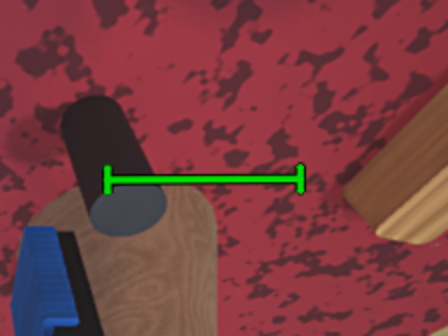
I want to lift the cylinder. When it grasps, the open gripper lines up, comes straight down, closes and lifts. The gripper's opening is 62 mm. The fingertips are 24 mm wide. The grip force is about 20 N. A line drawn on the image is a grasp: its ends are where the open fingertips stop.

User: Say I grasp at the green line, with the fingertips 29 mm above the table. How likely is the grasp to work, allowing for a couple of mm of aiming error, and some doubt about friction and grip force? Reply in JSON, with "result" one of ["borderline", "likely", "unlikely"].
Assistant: {"result": "unlikely"}
